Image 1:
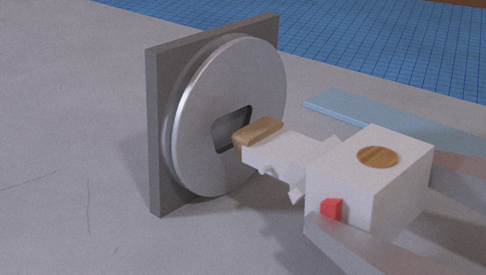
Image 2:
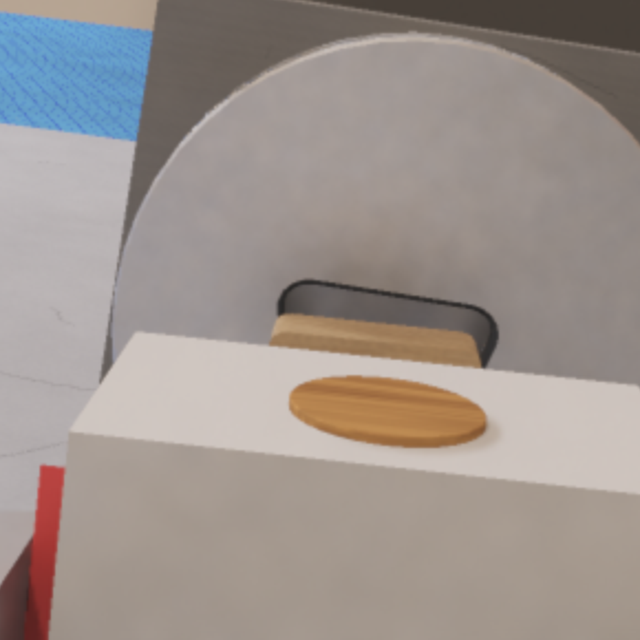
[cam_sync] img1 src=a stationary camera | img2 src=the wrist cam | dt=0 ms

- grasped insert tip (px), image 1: [249, 137]
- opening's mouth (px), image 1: [231, 130]
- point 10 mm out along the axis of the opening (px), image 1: [249, 138]
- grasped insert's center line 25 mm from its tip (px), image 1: [297, 158]
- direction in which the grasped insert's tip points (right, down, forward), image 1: [-0.75, -0.33, 0.58]
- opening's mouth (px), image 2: [381, 364]
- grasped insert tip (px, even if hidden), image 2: [370, 380]
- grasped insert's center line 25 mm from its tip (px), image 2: [369, 454]
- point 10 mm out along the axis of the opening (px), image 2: [383, 391]
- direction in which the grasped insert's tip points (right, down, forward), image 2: [0.03, 0.00, 1.00]
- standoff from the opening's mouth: 10.9 mm
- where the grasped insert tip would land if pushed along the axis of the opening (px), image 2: [368, 352]
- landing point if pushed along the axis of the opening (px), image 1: [229, 129]
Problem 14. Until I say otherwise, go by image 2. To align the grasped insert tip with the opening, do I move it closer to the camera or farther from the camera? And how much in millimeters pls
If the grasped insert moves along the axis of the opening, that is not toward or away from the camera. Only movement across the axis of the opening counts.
1.6 mm farther
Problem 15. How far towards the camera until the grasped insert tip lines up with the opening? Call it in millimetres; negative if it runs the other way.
-1.6
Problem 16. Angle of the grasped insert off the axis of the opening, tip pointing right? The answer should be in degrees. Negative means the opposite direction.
1
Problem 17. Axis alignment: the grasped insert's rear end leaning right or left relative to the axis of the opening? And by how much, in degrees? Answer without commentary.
1° left
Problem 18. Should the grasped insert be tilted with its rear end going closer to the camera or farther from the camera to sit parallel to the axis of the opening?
farther
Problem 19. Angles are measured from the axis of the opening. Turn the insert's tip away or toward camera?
toward
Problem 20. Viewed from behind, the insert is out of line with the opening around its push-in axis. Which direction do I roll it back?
Clockwise
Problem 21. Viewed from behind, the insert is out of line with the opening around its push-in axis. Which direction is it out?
Counterclockwise
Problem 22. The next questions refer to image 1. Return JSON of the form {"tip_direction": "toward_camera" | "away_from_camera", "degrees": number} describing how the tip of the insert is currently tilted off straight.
{"tip_direction": "away_from_camera", "degrees": 2}
